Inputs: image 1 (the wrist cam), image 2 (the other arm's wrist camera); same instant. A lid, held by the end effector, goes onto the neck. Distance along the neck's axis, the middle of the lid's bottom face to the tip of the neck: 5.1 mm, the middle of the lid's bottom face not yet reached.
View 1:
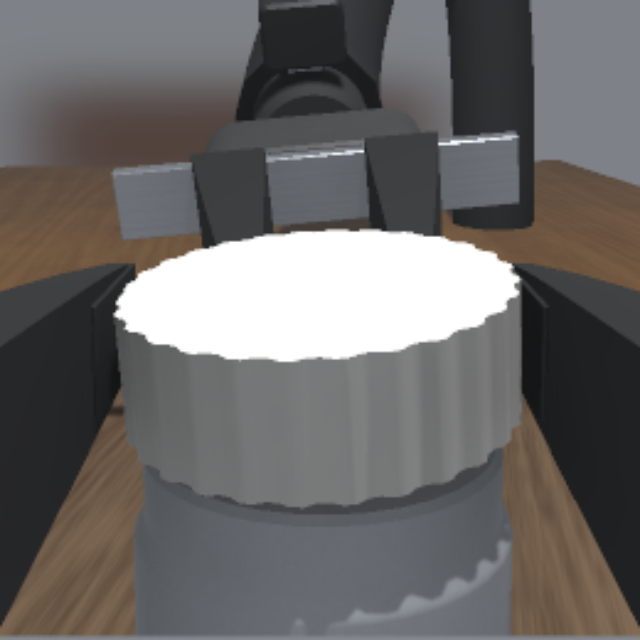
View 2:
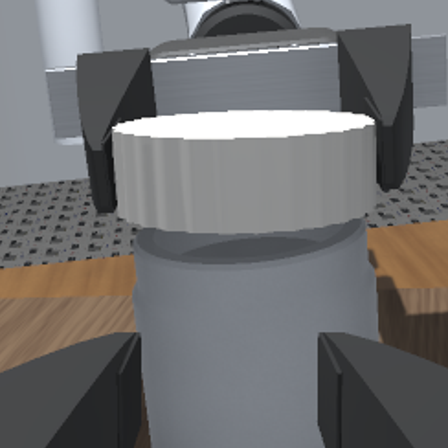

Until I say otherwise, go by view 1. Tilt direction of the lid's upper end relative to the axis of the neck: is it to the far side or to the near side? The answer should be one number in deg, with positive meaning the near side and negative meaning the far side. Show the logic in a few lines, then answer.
Lower end at (323, 402)
10 mm back along its center line: (319, 340)
If it were straight, that would be at (323, 338)
The difference has a component of 1.5 px to the near side
At about 1.95 px/mm, that's 1.5 / 1.95 = 0.8 mm
Its upper end leans asin(0.8 / 10) = 5° that way, so its lower end points to the far side
Answer: 5
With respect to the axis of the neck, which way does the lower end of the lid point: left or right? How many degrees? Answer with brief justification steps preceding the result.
Lower end at (323, 402)
10 mm back along its center line: (319, 340)
If it were straight, that would be at (323, 338)
The difference has a component of 3.9 px left
At about 6.65 px/mm, that's 3.9 / 6.65 = 0.6 mm
Its upper end leans asin(0.6 / 10) = 3° that way, so its lower end points right
Answer: Right, 3°
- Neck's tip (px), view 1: (323, 434)
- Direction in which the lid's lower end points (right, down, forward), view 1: [0.06, 0.98, 0.20]
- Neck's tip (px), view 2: (248, 226)
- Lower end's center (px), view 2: (246, 205)
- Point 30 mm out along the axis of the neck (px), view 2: (236, 98)
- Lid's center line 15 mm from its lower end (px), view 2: (244, 140)
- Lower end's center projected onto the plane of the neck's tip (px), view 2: (247, 226)
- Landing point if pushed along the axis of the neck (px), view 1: (323, 434)
